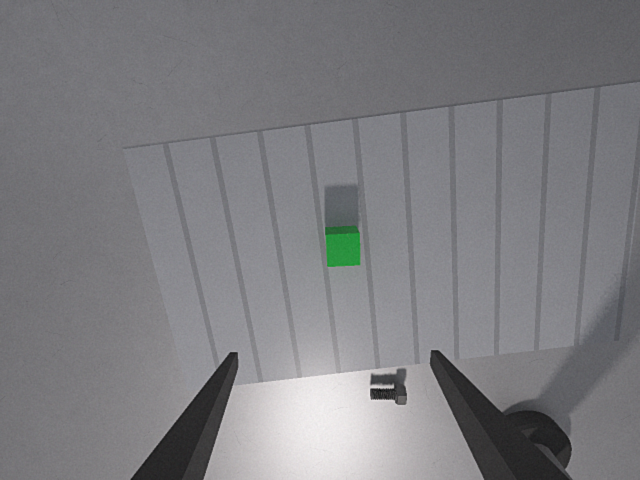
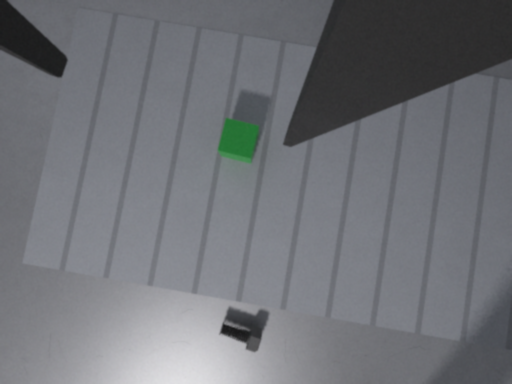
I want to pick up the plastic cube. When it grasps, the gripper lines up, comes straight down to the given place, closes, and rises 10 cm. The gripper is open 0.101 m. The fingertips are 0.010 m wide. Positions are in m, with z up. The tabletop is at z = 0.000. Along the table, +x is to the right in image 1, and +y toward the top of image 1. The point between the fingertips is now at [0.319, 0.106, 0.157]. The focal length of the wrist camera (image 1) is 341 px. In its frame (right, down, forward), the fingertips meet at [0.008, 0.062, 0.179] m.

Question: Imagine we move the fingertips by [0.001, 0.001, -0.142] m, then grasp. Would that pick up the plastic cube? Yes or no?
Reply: No

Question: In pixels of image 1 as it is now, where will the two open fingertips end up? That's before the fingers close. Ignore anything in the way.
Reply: [272, 266] and [381, 265]

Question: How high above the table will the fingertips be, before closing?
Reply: 0.015 m

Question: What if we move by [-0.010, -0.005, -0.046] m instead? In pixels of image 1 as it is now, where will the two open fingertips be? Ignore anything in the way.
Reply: [237, 323] and [391, 322]

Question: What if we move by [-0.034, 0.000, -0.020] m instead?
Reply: [187, 338] and [361, 336]

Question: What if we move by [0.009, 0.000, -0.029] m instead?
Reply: [263, 329] and [429, 328]

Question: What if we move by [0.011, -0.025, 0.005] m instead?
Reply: [260, 404] and [449, 401]
